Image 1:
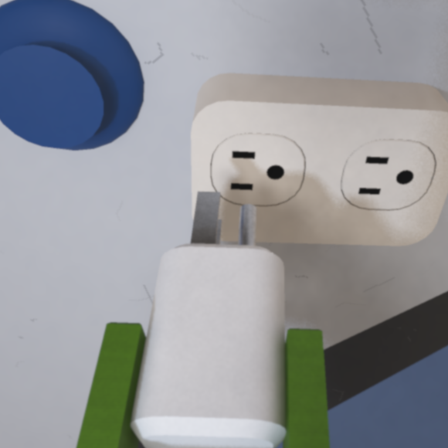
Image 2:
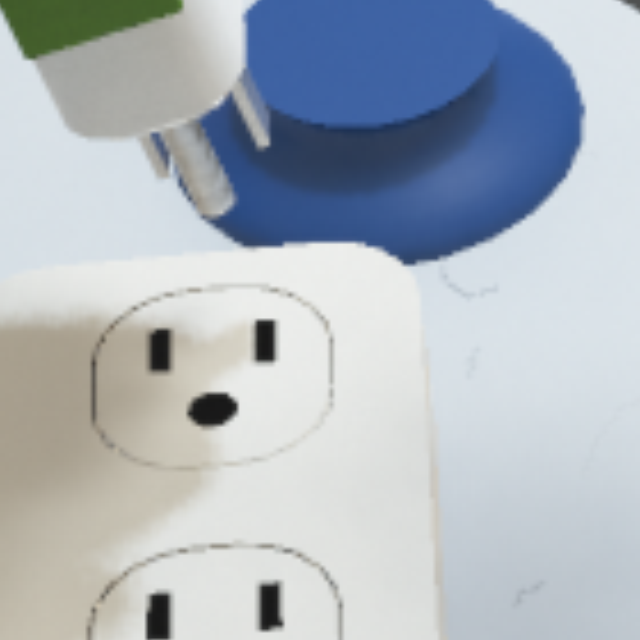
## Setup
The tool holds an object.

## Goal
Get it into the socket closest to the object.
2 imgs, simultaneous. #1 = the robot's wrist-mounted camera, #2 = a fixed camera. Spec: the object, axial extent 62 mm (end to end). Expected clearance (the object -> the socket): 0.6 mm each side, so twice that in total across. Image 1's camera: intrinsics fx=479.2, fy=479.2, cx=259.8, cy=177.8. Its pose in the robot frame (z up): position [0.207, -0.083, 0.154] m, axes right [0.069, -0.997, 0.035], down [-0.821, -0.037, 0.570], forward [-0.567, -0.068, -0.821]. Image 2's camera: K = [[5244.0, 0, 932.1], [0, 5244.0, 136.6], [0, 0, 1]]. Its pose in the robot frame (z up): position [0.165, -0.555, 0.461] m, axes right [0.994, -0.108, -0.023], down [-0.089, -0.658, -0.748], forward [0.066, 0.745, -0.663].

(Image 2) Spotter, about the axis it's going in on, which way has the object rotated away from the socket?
Counterclockwise
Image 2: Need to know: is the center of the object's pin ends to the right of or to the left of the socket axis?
right
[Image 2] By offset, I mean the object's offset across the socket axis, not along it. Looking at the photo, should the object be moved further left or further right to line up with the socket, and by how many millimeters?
Further left, 4 mm
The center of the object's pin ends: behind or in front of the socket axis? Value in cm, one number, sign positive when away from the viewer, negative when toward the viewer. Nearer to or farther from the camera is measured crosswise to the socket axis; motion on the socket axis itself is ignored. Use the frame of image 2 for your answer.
0.9
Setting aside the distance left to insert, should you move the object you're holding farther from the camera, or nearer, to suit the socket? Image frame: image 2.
Nearer
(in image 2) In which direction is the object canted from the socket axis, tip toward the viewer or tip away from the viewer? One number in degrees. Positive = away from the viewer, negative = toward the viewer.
-4
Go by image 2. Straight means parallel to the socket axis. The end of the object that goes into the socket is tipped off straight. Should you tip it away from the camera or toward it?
away
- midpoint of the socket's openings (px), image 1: (258, 171)
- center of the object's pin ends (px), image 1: (228, 207)
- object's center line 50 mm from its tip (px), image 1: (213, 387)
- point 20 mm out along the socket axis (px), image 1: (260, 209)
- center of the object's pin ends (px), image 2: (216, 175)
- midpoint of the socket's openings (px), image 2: (212, 375)
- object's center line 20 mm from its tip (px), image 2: (155, 51)
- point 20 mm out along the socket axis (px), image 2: (193, 254)
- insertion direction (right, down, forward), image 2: [0.02, 0.75, 0.66]
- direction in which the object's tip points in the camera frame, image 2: [0.27, 0.73, 0.63]
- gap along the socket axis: 2.4 cm
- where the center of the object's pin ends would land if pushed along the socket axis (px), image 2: (238, 319)
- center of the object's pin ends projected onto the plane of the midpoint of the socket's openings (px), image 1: (229, 162)
